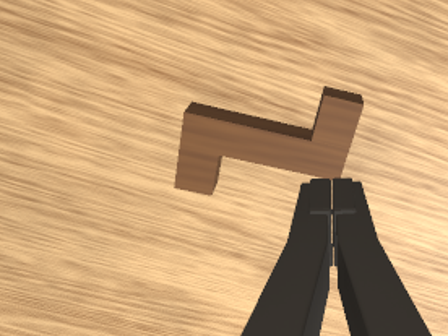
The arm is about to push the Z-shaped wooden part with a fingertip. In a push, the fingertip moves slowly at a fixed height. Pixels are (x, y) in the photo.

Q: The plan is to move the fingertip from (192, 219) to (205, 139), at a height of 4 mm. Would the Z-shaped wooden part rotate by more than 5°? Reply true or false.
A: true

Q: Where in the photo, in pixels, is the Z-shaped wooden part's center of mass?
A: (266, 142)

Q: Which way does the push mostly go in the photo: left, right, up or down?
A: up
